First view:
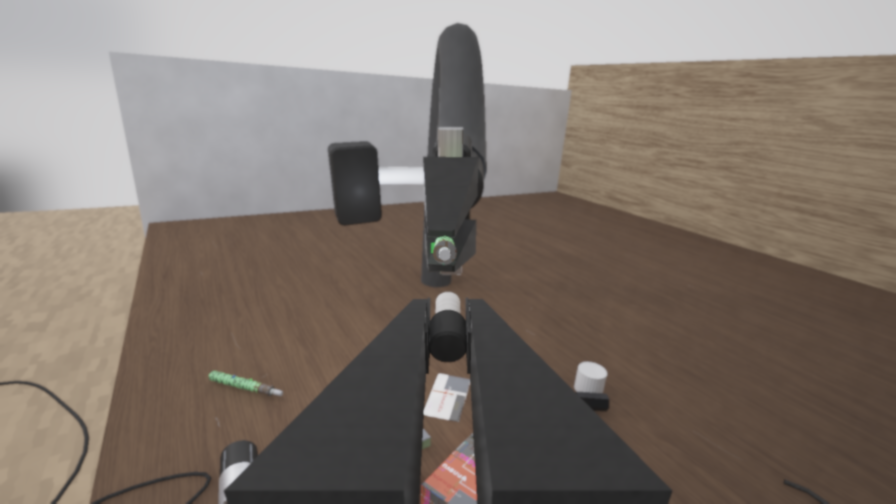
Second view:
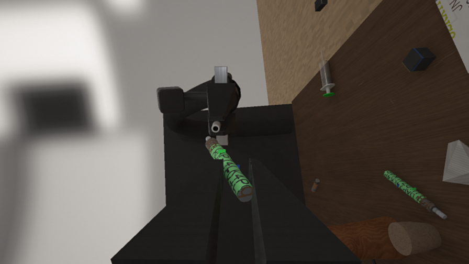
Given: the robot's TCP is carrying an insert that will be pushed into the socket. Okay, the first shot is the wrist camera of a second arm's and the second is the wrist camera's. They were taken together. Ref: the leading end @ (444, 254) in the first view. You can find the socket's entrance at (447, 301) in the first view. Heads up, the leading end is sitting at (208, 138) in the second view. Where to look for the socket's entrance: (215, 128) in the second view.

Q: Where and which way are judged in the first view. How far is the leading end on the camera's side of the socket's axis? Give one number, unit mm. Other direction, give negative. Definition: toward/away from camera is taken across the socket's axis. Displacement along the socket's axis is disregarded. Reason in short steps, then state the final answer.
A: The first view: leading end at (444, 254), socket at (447, 301)
The second view: leading end at (208, 138), socket at (215, 128)
Let g be the gap along the axis, d the offset away from the first view's camera, and s the offset to the right in the first view
s ≈ -1.2 mm
In the first view it looks 17.6 mm out along the axis: 0.52 g - 0.85 d - 0.01 s = 17.6
In the second view it looks -3.6 mm across the axis (right is positive): 0.96 d + 0.28 s = -3.6
Solving: g = 28.3 mm, d = -3.4 mm
Answer: 3.4
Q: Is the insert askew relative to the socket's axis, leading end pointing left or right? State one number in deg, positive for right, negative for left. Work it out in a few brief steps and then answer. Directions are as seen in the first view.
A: Leading end at (444, 254)
50 mm back along its center line: (444, 246)
If it were straight, that would be at (445, 210)
The difference has a component of 0.7 px left
At about 2.04 px/mm, that's 0.7 / 2.04 = 0.3 mm
Its back end leans asin(0.3 / 50) = 0° that way
Answer: 0
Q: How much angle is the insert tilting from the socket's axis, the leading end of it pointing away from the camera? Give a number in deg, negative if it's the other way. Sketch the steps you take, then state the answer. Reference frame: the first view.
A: Leading end at (444, 254)
50 mm back along its center line: (444, 246)
If it were straight, that would be at (445, 210)
The difference has a component of 33.1 px away from the camera
At about 1.9 px/mm, that's 33.1 / 1.9 = 17.4 mm
Its back end leans asin(17.4 / 50) = 20° that way, so its leading end points toward the camera
Answer: -20
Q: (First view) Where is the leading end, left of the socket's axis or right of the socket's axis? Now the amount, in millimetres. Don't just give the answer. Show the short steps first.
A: Leading end at (444, 254), socket at (447, 301)
Gap along the axis ≈ 28.1 mm
Pushed straight in, it lands at (444, 292)
Its miss has a component of 3.9 px left
Scale that way ≈ 3.13 px/mm
Offset = 3.9 / 3.13 = 1.2 mm
Answer: Left, 1.2 mm
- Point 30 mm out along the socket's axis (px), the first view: (447, 260)
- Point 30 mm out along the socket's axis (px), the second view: (212, 141)
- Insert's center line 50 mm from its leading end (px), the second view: (227, 166)
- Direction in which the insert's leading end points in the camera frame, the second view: [-0.34, -0.31, 0.89]
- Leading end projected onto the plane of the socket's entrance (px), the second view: (211, 127)
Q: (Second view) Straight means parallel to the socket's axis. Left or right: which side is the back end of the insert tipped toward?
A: Right
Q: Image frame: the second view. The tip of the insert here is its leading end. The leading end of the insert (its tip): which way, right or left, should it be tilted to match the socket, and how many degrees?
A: Right, 19°
